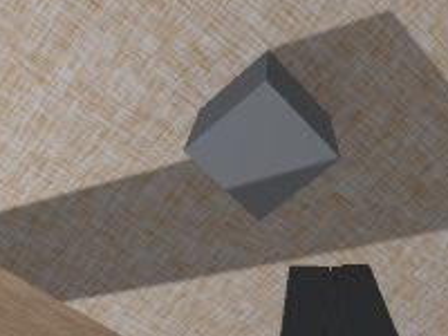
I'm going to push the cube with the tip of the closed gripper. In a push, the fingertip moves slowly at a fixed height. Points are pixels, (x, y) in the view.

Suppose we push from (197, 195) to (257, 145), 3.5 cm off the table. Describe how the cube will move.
It slides along with almost no turn.
